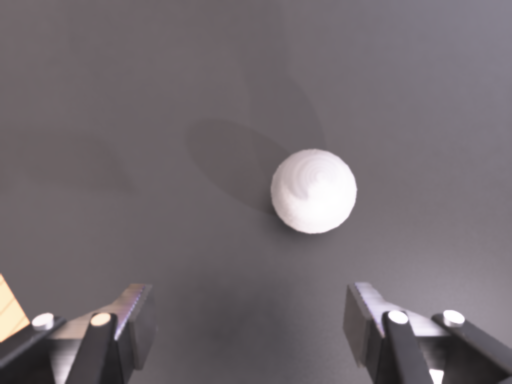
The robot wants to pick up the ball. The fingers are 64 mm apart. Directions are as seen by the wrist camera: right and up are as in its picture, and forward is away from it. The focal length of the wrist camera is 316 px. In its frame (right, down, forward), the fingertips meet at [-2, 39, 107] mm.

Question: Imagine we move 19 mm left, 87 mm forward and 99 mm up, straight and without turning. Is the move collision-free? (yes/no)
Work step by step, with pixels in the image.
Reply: Path of the gripper's tip: [250, 306] to [221, 94]
Height above the table: 74 mm to 20 mm
After 63 mm, a finger hits the ball at [315, 193].
Answer: no

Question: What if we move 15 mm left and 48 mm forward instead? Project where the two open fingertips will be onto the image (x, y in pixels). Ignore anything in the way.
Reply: [156, 271] and [286, 270]

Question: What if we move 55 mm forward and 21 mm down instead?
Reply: [189, 309] and [314, 308]

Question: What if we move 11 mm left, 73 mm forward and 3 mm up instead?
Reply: [176, 255] and [288, 255]
